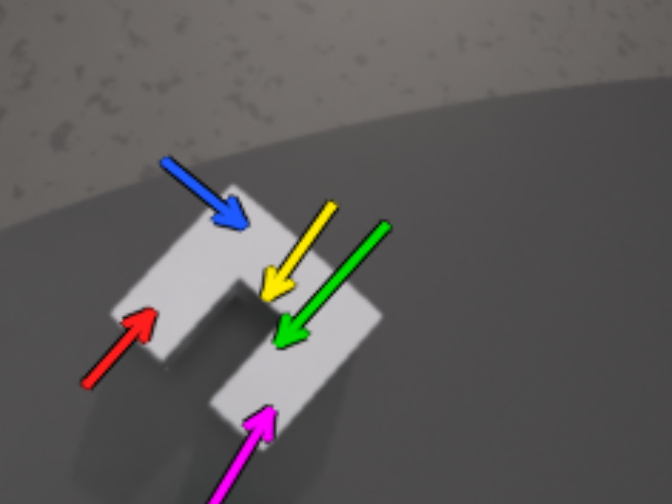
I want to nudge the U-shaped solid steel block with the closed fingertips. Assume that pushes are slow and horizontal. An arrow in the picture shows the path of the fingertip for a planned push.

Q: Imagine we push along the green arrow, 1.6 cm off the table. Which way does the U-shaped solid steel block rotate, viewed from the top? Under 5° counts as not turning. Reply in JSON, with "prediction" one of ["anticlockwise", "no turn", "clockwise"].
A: {"prediction": "clockwise"}
